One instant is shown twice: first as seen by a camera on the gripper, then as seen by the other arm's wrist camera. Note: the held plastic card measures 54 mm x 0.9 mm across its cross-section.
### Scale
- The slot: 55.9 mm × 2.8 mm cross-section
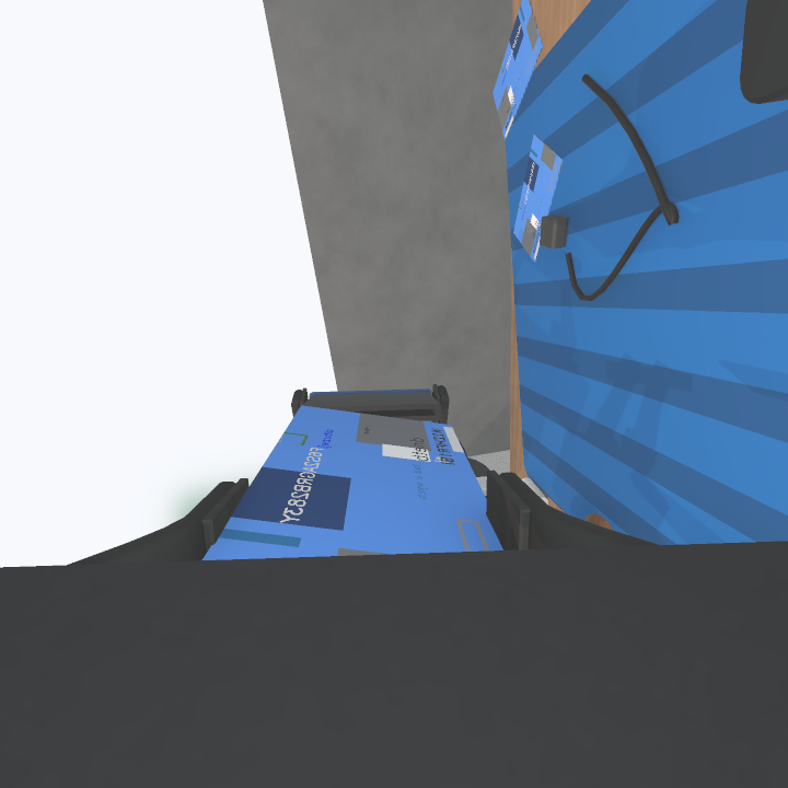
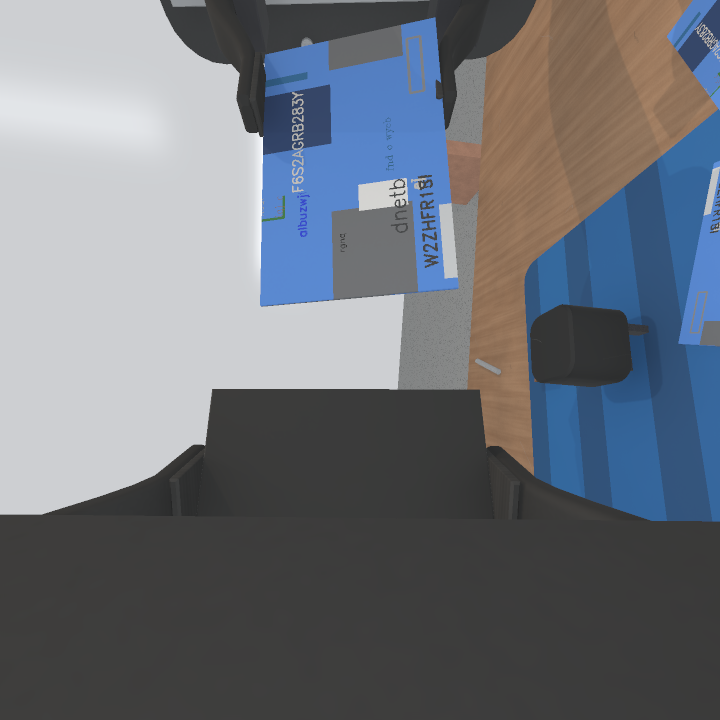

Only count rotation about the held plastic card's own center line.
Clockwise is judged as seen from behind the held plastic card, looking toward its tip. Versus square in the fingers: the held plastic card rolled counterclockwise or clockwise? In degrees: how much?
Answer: Clockwise, 9 degrees
